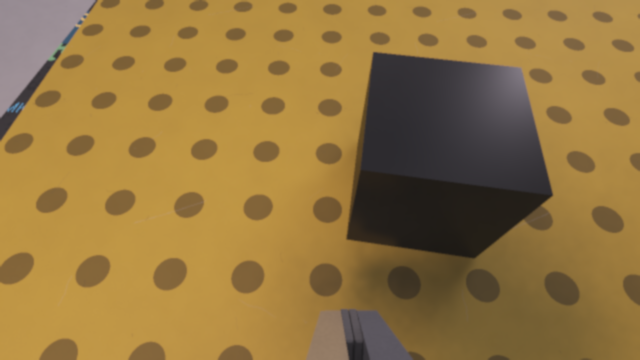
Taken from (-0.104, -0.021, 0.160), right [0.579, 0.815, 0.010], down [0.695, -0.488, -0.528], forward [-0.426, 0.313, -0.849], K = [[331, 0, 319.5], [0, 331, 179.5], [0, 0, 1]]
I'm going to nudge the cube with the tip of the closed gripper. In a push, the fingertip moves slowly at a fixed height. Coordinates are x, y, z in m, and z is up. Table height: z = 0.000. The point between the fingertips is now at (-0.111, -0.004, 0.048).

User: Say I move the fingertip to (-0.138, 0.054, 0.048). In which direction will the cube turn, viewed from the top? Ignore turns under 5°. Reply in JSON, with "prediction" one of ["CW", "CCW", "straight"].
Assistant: {"prediction": "straight"}
